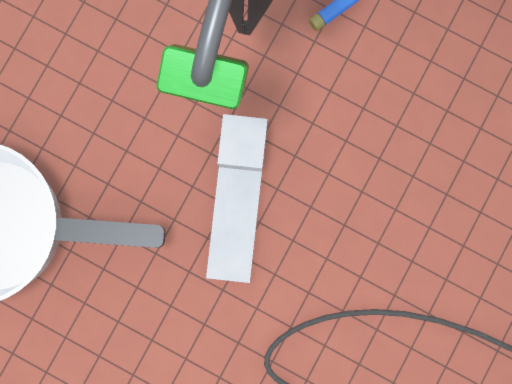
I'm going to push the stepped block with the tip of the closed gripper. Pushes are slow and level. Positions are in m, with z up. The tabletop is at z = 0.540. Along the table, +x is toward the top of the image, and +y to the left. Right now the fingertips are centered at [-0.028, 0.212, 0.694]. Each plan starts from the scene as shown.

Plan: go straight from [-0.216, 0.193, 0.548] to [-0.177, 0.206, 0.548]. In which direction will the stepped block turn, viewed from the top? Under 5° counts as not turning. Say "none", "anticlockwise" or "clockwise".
clockwise

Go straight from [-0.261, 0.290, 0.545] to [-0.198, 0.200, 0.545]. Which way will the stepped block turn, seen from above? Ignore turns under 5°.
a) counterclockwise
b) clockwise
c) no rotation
a

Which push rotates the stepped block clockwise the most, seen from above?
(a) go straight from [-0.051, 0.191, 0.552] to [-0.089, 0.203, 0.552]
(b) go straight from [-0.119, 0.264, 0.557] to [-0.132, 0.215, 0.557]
(b)

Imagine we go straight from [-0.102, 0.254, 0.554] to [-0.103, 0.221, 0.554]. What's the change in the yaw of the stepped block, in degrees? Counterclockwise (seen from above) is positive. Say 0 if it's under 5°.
-17

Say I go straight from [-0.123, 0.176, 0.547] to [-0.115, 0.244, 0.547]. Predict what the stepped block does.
It slides, and turns counterclockwise by about 35° (seen from above).

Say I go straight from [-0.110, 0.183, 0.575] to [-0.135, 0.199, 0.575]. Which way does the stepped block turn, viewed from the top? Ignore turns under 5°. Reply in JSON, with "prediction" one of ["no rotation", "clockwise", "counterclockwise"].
{"prediction": "no rotation"}

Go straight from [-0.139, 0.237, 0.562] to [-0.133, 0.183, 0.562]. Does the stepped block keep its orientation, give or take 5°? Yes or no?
Yes

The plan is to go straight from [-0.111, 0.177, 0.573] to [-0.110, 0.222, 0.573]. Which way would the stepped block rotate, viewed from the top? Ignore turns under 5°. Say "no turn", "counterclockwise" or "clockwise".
counterclockwise
